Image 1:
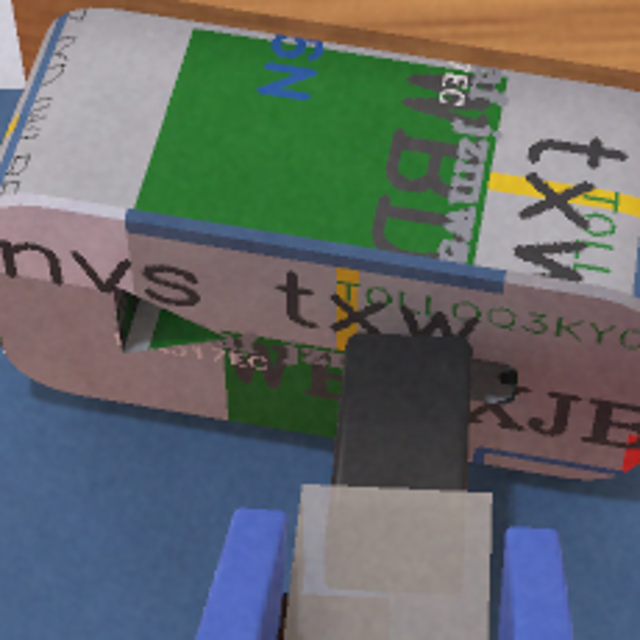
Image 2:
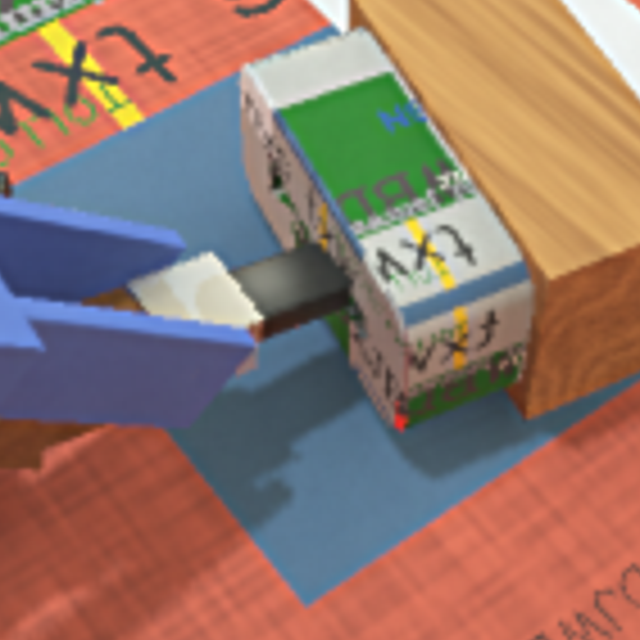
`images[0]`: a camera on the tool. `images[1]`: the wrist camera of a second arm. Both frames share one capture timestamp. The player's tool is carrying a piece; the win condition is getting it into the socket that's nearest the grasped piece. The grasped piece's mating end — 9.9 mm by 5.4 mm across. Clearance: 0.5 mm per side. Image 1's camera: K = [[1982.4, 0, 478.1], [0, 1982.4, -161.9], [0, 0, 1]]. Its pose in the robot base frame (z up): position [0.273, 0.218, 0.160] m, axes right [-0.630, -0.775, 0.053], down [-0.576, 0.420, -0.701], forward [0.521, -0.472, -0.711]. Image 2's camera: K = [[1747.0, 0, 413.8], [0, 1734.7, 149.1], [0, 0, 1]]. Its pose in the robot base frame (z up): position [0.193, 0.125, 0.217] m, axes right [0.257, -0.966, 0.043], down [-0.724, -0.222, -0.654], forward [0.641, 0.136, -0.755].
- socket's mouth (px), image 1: [448, 375]
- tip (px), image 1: [409, 357]
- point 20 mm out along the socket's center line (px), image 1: [404, 617]
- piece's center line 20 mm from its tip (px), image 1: [392, 580]
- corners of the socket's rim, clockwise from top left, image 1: [382, 343], [519, 365], [513, 407], [381, 384]
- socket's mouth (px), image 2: [348, 302]
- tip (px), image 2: [332, 273]
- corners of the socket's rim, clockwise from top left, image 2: [332, 260], [366, 317], [365, 344], [331, 287]
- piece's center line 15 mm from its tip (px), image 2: [240, 307]
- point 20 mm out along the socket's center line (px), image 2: [217, 353]
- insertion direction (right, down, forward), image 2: [0.89, -0.32, 0.33]
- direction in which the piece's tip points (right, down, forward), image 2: [0.81, -0.28, 0.52]
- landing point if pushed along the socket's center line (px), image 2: [339, 271]
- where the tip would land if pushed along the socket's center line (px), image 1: [411, 345]

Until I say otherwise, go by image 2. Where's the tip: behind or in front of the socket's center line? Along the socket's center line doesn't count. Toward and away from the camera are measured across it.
in front

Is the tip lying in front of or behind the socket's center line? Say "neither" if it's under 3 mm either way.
neither

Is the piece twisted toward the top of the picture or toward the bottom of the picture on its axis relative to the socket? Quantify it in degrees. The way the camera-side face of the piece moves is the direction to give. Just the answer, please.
up, 2°

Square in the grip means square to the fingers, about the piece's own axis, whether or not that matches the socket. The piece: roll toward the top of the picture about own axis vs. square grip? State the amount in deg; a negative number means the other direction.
2

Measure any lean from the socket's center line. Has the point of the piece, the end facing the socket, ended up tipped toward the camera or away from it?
Away from it

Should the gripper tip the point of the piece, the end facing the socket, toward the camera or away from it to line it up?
Toward the camera

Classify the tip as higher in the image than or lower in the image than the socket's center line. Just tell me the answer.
higher

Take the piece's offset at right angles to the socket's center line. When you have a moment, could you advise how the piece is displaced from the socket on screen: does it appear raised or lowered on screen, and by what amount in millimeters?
Raised, 5 mm
